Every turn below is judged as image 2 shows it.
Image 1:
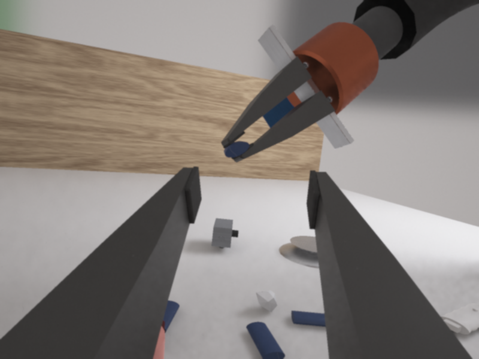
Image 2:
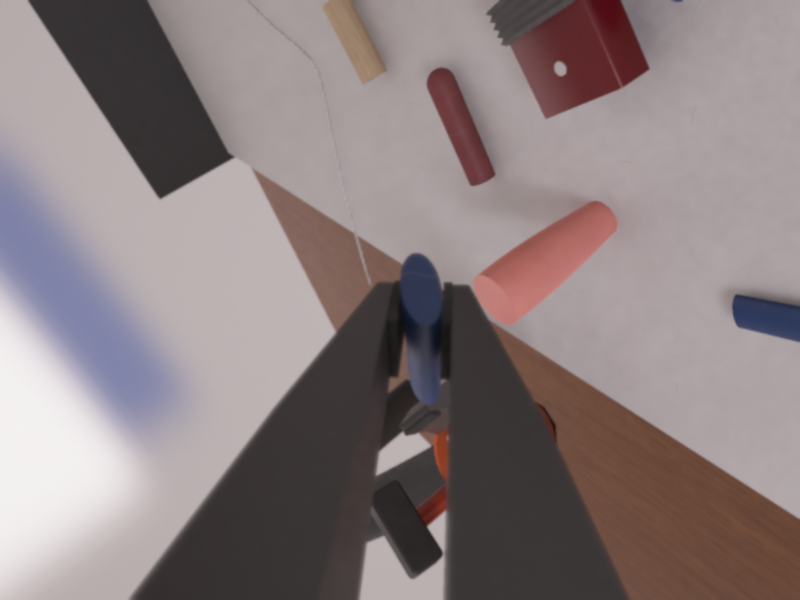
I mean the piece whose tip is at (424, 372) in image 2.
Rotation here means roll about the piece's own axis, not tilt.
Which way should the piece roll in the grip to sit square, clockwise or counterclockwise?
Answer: clockwise
